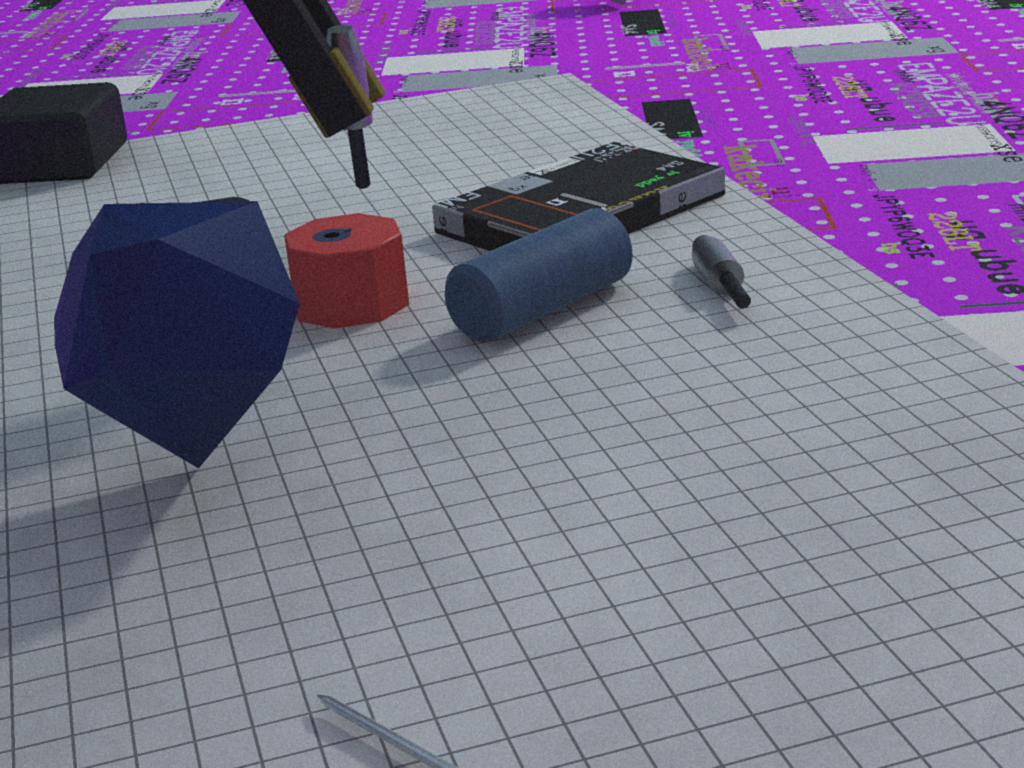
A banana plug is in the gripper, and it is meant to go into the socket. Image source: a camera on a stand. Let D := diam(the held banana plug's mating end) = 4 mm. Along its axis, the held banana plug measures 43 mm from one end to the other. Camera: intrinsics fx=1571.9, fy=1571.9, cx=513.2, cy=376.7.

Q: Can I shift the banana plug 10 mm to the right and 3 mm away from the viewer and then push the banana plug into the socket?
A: No. That move goes the wrong way. Swing the banana plug's rear end 6° away from the viewer, pivoting on its tip. Shift the banana plug 10 mm to the left and 3 mm away from the viewer. Then guide it straight in.
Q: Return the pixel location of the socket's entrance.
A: x=331, y=235
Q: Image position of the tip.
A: x=363, y=186
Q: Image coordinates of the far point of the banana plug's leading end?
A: x=363, y=184
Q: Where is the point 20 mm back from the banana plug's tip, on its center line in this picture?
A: x=352, y=115
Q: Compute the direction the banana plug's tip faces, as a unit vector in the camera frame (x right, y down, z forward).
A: [0.09, 0.86, 0.51]
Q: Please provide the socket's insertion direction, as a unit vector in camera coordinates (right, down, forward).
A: [0.07, 0.90, 0.42]
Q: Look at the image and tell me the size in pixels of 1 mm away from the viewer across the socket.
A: 1.2
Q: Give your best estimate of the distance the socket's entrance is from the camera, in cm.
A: 42.8 cm
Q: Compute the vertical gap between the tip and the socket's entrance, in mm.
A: 14
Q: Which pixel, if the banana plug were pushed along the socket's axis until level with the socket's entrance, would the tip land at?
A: x=369, y=234
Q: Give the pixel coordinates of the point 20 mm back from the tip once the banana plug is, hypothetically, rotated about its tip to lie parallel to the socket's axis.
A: x=354, y=113
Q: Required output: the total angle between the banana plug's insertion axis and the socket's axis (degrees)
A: 6
